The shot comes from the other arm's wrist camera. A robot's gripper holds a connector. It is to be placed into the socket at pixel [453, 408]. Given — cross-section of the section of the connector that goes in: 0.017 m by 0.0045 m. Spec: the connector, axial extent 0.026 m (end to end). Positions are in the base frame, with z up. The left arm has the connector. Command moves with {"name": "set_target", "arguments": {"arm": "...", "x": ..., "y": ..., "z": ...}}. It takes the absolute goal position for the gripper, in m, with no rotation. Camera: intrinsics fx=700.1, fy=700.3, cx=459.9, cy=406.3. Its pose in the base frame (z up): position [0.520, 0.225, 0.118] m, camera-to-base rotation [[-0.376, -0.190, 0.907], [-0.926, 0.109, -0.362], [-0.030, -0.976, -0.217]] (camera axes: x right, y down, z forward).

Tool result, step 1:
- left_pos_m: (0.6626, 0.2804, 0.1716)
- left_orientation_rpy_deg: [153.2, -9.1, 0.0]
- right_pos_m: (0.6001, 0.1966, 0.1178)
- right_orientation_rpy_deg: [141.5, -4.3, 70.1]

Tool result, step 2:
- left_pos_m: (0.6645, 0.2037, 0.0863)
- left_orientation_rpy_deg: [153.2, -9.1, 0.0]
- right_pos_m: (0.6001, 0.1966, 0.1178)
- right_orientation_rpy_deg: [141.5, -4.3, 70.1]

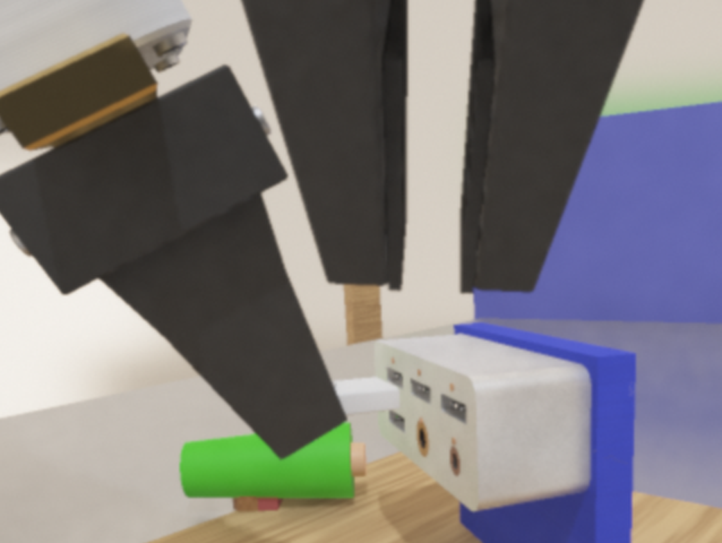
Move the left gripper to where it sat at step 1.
{"name": "set_target", "arguments": {"arm": "left", "x": 0.6626, "y": 0.2804, "z": 0.1716}}

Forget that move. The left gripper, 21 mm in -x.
{"name": "set_target", "arguments": {"arm": "left", "x": 0.6435, "y": 0.2037, "z": 0.0863}}
